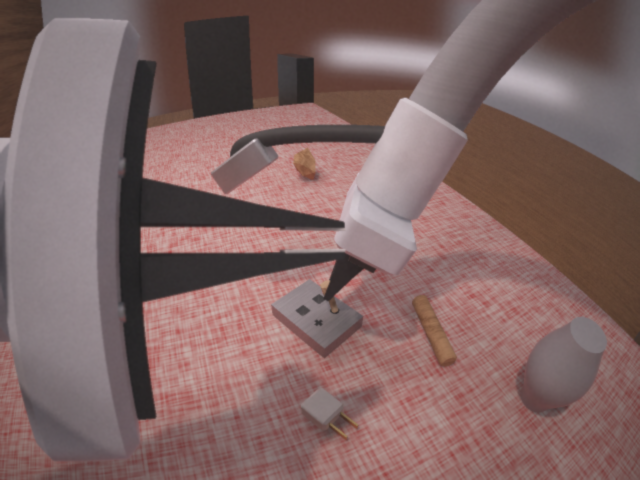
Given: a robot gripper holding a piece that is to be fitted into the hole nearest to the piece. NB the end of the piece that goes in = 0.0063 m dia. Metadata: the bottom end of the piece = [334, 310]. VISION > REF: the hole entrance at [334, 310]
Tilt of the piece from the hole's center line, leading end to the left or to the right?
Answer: right
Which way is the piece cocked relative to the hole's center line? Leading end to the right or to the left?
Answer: right
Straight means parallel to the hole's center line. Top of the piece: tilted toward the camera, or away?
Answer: Away
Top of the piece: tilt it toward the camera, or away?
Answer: Toward
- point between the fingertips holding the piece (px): [327, 294]
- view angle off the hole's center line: 42 deg
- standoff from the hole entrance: 1 mm
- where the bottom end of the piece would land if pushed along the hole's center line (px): [334, 311]
